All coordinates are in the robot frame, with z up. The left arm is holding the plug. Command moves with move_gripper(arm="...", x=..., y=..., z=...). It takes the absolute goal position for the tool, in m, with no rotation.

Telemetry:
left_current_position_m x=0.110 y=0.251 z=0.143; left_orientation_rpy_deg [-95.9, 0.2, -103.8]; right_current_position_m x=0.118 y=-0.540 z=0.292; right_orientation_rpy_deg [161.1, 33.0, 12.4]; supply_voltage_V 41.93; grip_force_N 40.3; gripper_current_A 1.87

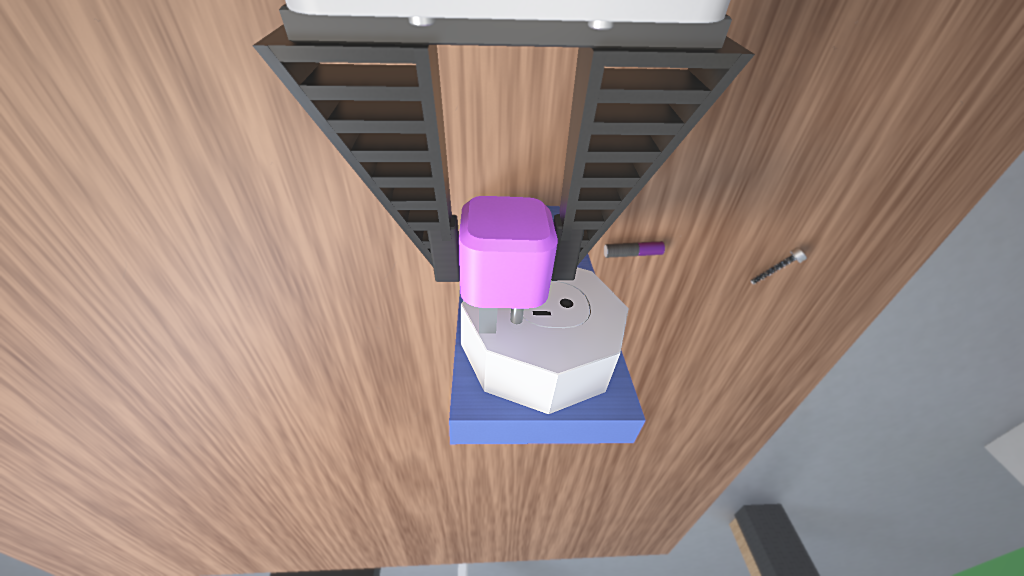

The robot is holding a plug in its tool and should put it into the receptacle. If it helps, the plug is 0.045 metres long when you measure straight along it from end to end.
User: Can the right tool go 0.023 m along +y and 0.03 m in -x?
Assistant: move_gripper(arm="right", x=0.088, y=-0.517, z=0.292)

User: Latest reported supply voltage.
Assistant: 41.93 V
